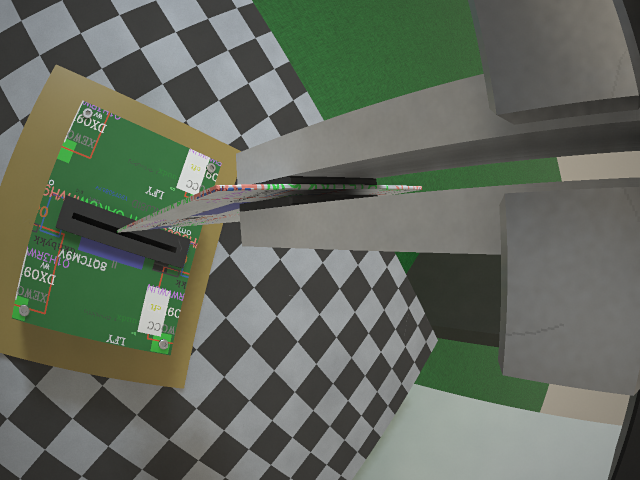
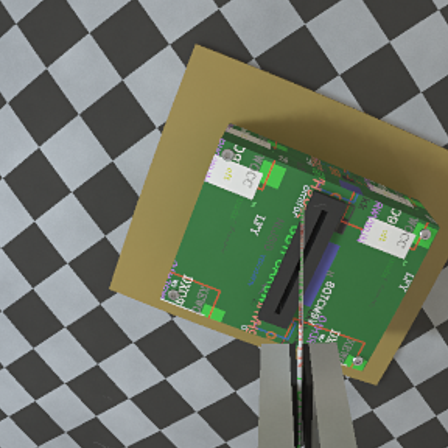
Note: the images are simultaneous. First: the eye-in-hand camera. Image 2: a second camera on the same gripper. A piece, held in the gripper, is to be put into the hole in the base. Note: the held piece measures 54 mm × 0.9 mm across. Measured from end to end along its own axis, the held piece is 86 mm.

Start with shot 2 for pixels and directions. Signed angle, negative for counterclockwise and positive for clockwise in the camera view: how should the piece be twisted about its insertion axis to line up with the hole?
22.9°
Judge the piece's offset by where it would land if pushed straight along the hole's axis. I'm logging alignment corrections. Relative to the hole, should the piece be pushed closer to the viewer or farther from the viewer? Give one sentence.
It should be pushed farther from the viewer.
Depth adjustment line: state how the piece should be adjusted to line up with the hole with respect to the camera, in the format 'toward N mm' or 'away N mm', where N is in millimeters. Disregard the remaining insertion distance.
away 15.1 mm
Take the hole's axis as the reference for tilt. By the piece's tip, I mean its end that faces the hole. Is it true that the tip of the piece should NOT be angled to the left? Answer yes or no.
no
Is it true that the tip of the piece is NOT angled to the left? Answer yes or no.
yes
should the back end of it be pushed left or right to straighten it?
right
